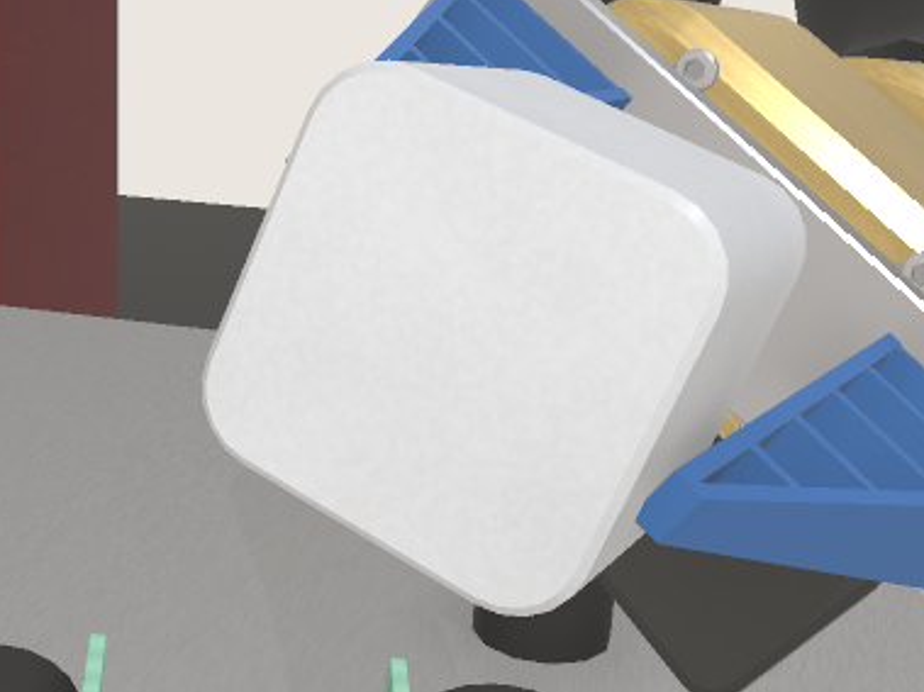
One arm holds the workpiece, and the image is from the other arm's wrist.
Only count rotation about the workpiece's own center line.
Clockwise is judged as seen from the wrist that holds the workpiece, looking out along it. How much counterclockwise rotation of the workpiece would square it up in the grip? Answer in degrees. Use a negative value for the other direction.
17.0

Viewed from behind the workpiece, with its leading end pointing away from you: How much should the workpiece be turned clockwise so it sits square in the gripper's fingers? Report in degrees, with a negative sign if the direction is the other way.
-17.0

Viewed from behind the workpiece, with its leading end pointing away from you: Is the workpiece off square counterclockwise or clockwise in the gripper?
clockwise

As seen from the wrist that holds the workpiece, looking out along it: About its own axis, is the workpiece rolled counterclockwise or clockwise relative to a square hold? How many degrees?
clockwise, 17.0°
